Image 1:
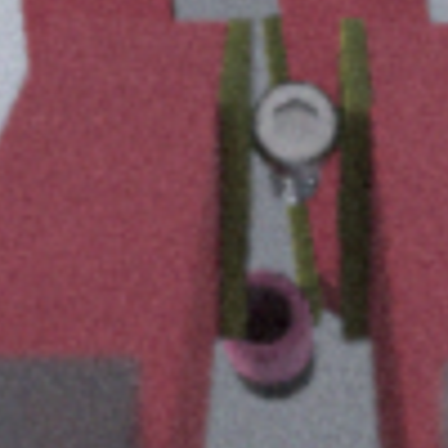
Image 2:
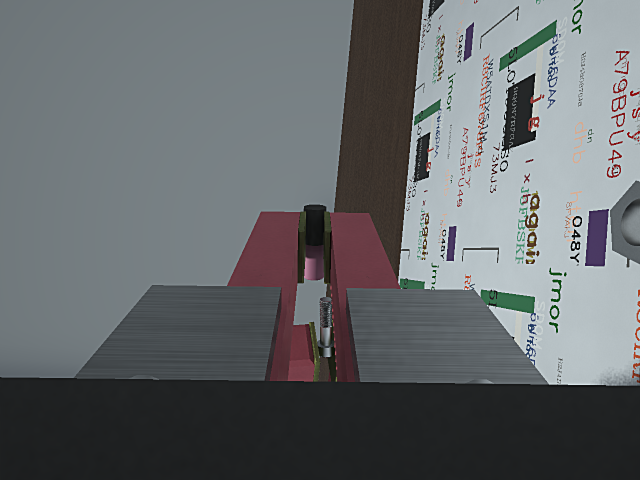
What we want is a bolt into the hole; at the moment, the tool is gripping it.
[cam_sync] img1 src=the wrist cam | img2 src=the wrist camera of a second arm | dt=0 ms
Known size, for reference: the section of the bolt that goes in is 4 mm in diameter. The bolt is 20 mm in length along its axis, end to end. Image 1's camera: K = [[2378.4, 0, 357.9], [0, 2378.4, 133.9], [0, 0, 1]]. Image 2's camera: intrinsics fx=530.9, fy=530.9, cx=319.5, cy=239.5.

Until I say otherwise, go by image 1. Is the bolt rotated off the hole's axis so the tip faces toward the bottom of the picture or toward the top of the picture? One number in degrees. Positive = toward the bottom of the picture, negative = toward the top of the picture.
-1
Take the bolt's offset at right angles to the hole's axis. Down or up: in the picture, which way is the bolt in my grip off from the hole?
up
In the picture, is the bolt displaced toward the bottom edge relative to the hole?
No
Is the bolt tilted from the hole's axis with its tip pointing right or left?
left
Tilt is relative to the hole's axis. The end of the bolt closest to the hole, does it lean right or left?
It leans left.
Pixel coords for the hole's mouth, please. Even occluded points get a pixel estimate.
(262, 314)
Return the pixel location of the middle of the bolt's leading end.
(294, 180)
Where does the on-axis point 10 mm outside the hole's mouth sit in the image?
(256, 292)
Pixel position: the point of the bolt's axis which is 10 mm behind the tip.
(295, 152)
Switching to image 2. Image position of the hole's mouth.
(313, 276)
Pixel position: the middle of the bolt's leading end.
(325, 299)
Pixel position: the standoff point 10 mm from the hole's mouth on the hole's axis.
(313, 304)
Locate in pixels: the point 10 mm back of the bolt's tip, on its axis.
(325, 327)
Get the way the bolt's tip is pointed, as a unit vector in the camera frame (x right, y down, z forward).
[-0.01, -0.95, -0.32]
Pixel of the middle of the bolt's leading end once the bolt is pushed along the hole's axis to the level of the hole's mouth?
(326, 287)
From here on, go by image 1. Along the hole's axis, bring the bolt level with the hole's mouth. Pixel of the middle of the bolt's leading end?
(296, 191)
